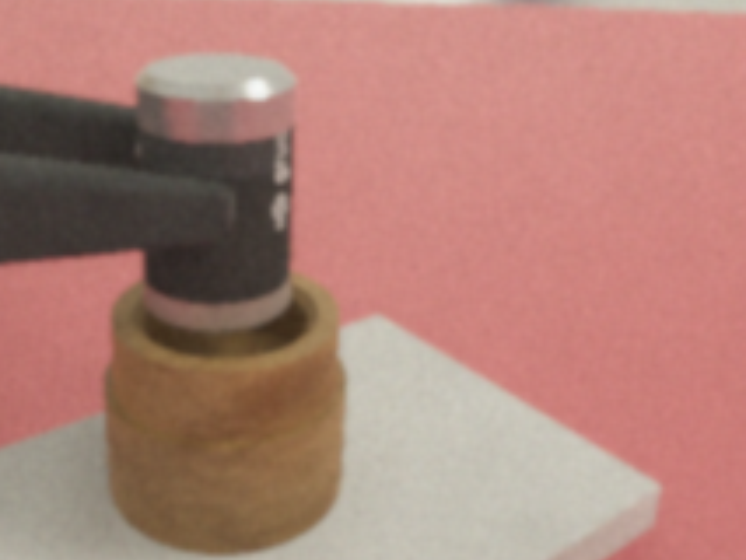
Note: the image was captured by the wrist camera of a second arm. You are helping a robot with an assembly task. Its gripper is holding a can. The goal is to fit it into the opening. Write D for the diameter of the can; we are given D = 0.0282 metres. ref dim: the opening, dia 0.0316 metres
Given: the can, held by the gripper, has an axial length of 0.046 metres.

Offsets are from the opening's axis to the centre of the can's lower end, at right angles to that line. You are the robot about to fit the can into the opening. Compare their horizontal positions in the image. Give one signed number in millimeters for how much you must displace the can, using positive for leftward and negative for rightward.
-1.6 mm

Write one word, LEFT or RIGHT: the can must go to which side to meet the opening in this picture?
RIGHT

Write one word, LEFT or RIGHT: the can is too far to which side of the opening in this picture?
LEFT

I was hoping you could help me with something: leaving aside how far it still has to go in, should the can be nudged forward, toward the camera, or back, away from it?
forward

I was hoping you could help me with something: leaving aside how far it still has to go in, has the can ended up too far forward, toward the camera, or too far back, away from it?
back

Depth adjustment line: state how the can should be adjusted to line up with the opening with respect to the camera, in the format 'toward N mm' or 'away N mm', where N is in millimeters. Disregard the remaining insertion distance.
toward 2.6 mm
